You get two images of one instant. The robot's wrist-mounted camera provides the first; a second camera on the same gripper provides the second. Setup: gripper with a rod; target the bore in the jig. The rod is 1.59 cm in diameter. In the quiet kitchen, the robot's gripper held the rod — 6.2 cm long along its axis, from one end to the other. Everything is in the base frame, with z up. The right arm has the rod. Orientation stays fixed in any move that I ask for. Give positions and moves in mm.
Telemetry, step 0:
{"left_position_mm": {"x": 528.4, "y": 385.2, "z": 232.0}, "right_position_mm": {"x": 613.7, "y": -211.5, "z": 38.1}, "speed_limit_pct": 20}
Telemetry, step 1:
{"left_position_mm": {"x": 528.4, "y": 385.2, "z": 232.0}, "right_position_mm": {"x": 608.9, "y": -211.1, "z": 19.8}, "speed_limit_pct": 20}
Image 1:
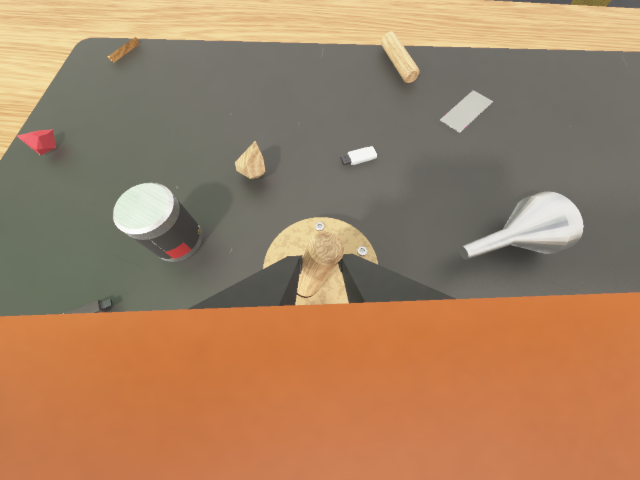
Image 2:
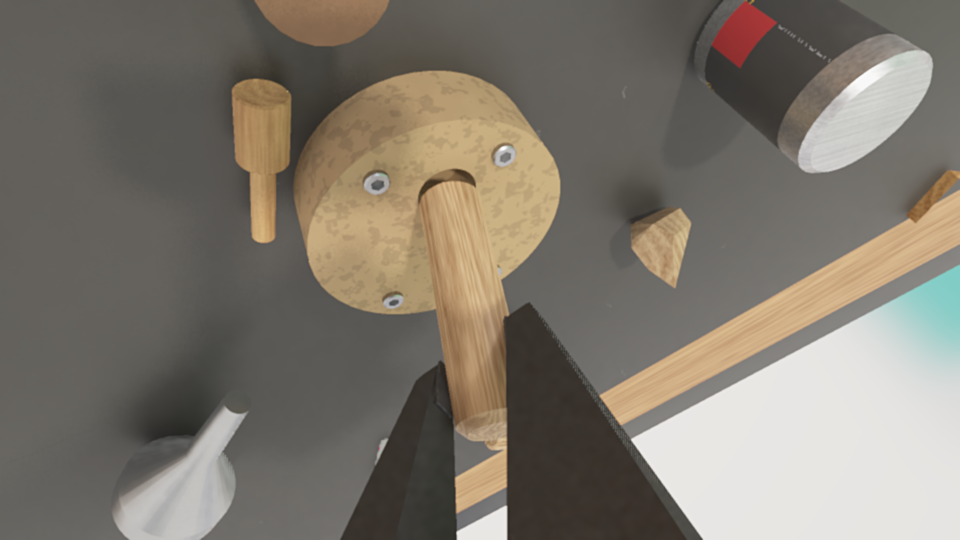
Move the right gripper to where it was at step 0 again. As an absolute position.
{"x": 613.7, "y": -211.5, "z": 38.1}
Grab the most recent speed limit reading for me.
20%
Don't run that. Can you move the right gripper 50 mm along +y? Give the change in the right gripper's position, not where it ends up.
{"x": 0.0, "y": 50.0, "z": 0.0}
